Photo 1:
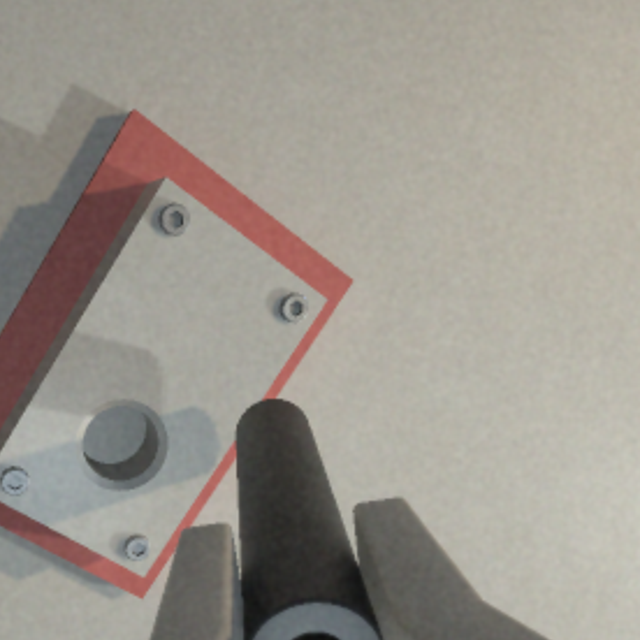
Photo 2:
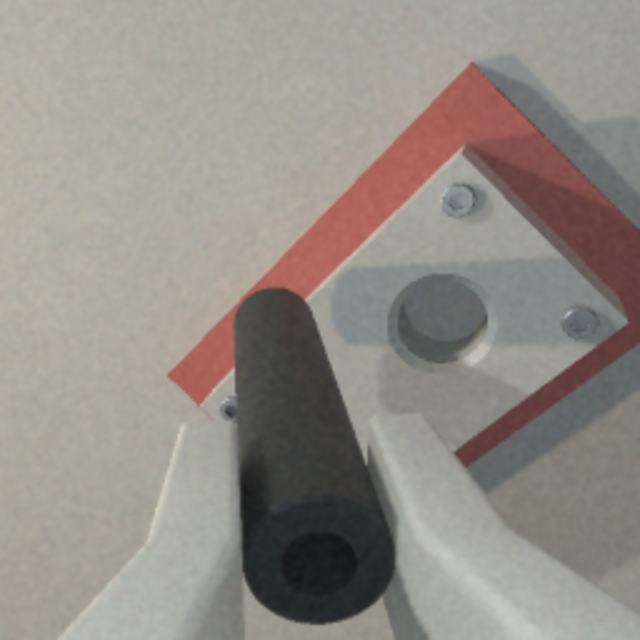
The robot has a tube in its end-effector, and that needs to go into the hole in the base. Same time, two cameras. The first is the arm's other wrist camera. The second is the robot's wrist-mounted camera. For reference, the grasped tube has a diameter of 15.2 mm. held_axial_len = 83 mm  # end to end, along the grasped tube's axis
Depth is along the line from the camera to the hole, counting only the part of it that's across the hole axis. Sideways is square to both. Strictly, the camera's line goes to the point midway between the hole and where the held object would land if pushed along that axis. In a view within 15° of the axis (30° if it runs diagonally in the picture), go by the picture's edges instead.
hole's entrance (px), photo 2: (440, 325)
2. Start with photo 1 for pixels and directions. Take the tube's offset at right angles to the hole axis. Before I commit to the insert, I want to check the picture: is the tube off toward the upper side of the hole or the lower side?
It's off toward the upper side in the picture.
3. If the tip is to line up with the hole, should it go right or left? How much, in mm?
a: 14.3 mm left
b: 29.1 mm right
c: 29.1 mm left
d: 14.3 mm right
c
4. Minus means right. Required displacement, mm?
29.1 mm
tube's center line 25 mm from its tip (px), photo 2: (282, 370)
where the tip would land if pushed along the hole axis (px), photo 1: (255, 422)
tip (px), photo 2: (273, 326)
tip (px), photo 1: (272, 434)
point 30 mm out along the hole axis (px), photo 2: (427, 380)
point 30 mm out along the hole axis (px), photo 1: (150, 487)
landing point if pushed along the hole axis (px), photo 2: (287, 310)
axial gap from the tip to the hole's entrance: 11.4 mm
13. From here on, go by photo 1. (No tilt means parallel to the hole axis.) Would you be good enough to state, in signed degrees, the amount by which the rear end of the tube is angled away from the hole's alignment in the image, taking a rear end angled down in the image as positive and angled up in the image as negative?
+3°
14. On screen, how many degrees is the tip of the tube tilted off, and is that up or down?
3°, up
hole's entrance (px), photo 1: (122, 446)
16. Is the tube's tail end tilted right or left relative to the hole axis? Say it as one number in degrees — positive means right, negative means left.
-16
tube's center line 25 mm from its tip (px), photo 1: (280, 477)
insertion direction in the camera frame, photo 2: [0.35, -0.40, 0.85]
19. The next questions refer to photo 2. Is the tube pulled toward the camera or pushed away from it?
pushed
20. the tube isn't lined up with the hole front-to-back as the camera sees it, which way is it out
back, away from the camera
